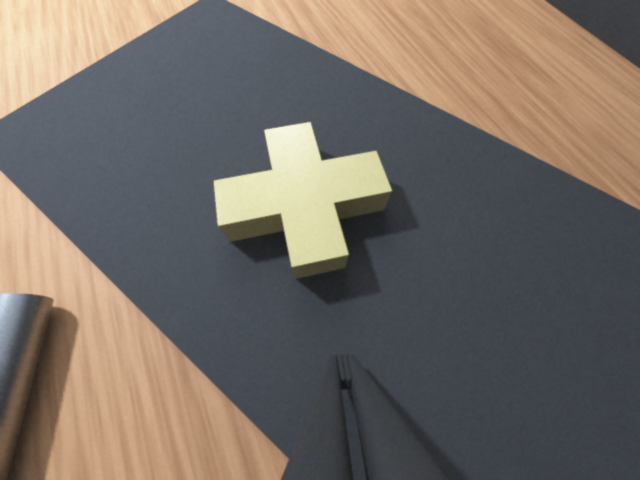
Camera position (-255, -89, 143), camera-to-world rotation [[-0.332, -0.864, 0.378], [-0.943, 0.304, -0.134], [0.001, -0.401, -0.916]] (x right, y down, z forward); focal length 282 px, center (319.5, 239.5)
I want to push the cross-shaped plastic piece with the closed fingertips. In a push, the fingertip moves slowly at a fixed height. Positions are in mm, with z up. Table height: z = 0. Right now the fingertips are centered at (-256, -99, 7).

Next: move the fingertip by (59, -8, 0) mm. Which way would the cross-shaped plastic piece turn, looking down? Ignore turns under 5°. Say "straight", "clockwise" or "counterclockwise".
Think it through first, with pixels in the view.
The push goes from (341, 358) to (315, 238).
In the view, it goes mostly up.
The center of mass is at (303, 196).
The push's line passes through the center of mass.
Pushing up, through the center of mass, slides it with almost no turn.
Answer: straight

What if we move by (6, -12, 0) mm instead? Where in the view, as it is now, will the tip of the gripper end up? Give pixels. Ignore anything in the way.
(361, 336)

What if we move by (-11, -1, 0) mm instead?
(353, 383)

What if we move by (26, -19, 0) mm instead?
(359, 291)
